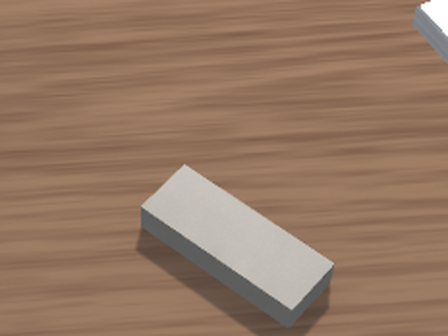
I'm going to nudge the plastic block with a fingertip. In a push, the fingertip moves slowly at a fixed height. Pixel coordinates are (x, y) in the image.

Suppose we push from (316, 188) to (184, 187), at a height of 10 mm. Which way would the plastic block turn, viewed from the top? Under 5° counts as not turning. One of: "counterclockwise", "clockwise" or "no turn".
counterclockwise
